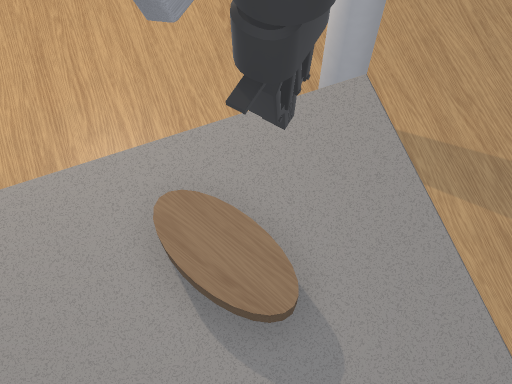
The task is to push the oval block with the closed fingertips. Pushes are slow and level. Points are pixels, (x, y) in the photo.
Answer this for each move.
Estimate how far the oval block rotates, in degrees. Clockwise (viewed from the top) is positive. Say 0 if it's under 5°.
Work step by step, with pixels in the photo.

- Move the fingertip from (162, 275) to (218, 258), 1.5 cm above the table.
Center of mass: (224, 255)
The line of the push goes through the center of mass.
That leaves almost no lever to turn it.
Answer: 0
